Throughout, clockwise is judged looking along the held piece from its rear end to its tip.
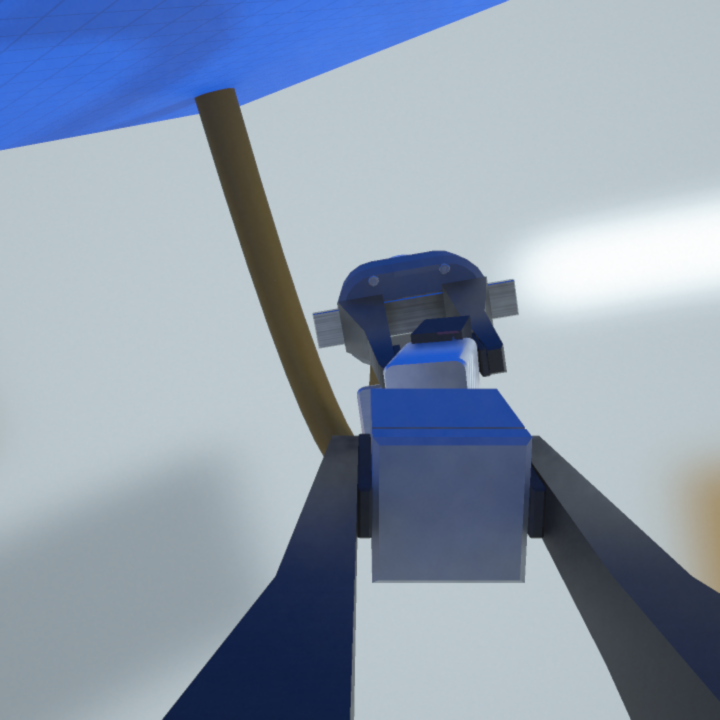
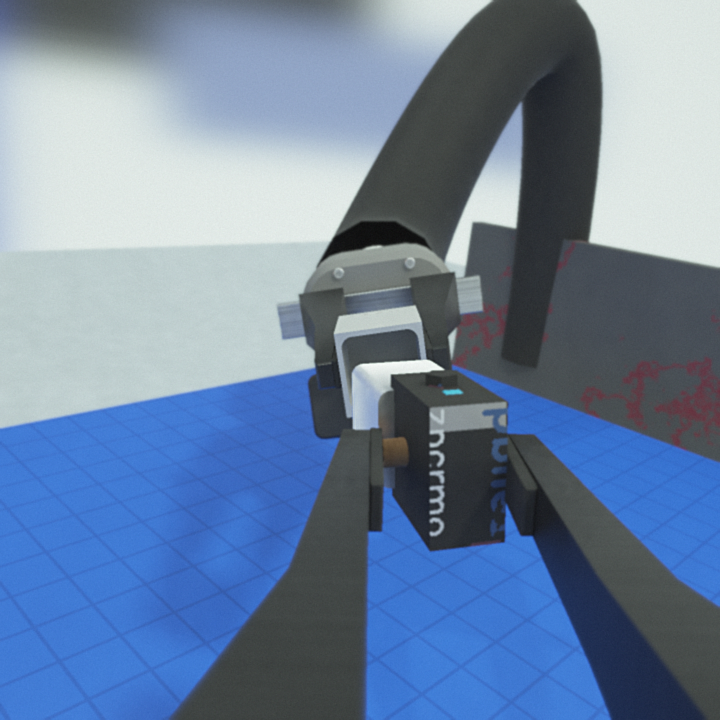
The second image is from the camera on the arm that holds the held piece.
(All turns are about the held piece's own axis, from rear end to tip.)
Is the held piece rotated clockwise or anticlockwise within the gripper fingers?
anticlockwise

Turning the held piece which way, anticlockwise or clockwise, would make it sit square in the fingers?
clockwise
